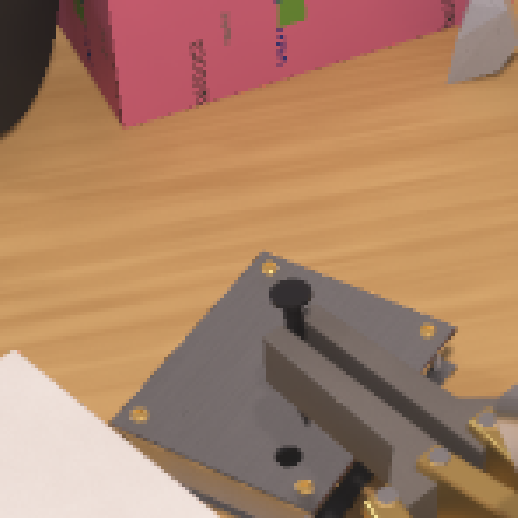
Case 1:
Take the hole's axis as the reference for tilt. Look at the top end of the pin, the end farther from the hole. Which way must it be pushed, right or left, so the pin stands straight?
Right
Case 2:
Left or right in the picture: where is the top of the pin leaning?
Left
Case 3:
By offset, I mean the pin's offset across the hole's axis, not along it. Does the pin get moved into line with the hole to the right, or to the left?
left
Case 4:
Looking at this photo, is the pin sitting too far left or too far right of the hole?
It's sitting too far right.
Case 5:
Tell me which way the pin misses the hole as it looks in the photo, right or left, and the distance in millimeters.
Right, 4.9 millimeters
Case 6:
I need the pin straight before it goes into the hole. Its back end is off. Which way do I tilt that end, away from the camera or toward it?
Toward the camera.
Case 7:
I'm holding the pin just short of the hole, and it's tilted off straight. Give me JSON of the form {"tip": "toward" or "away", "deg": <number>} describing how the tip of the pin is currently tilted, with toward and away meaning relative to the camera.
{"tip": "toward", "deg": 4}
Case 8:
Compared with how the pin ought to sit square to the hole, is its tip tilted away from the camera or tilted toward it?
Toward it
